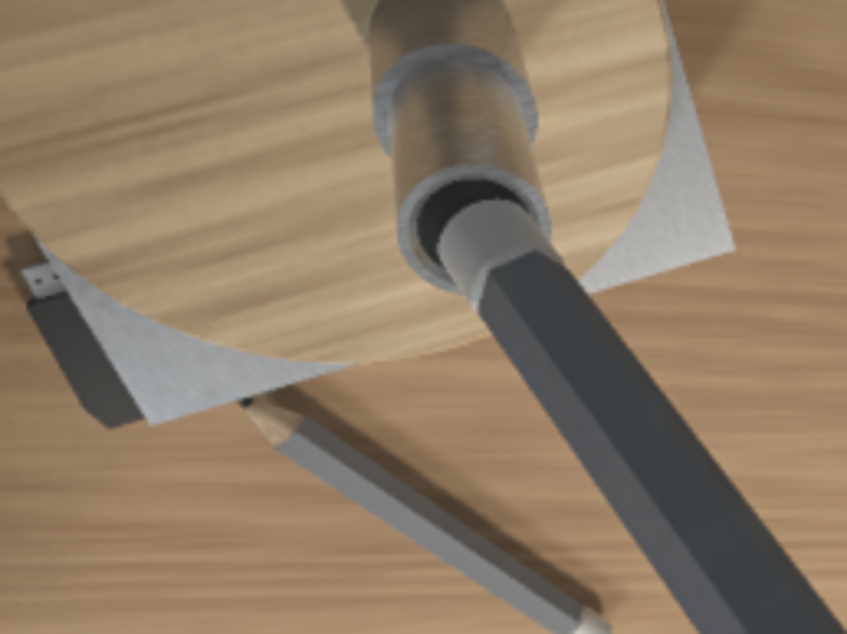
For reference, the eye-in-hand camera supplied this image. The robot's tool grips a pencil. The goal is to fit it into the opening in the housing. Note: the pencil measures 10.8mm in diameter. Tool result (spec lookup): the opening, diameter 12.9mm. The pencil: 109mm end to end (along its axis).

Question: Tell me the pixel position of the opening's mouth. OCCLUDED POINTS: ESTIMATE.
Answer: (475, 231)

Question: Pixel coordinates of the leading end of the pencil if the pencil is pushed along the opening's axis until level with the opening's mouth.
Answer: (477, 203)

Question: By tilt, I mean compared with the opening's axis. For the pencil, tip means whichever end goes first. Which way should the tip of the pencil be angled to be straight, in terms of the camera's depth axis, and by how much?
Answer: Away from the camera, 12°

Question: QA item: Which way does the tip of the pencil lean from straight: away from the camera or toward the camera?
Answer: The tip leans 12° toward the camera.

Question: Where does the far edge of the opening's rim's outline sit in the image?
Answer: (483, 279)

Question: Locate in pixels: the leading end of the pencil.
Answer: (483, 235)

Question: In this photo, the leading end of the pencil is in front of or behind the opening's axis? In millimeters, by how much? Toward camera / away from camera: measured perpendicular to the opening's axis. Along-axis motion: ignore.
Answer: 3.6 mm in front

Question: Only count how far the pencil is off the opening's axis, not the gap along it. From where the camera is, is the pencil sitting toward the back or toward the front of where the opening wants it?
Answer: front

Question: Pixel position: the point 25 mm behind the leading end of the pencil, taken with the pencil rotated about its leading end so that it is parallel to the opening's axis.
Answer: (502, 345)

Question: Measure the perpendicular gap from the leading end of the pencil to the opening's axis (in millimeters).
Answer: 3.7
